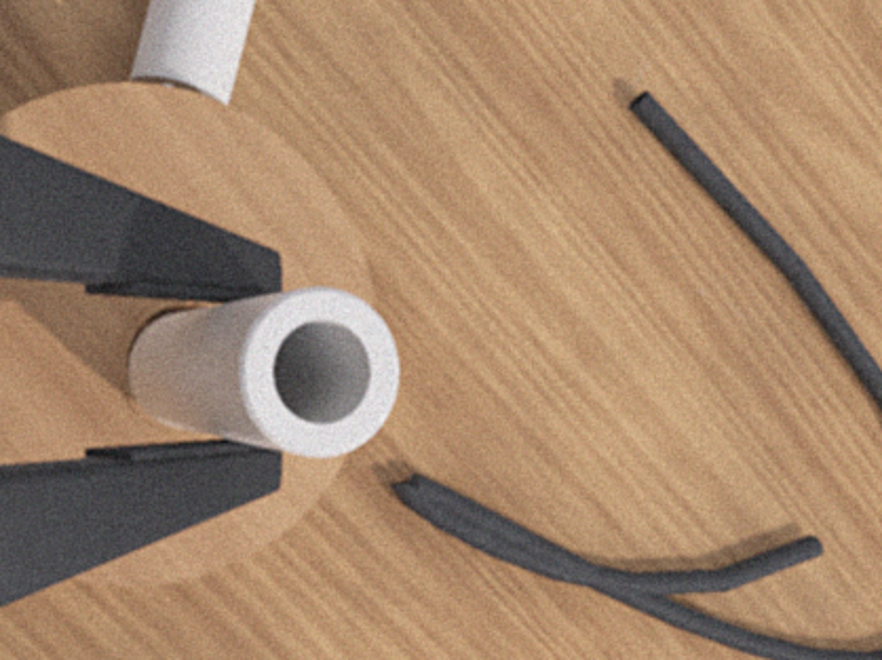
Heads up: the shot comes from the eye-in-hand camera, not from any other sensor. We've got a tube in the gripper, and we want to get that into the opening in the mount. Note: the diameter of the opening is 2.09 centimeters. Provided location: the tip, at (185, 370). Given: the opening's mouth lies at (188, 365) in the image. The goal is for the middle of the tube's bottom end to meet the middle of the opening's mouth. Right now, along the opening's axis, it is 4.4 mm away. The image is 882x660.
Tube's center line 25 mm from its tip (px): (227, 370)
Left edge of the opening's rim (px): (127, 365)
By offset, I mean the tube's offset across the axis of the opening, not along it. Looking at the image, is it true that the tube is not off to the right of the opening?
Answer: Yes
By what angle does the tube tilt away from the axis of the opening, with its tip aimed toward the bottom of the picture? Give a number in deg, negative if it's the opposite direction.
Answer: 0
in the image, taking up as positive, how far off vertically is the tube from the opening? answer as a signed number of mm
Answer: -0.9 mm
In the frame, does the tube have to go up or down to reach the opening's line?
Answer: It has to go up in the frame.
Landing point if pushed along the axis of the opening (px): (178, 370)
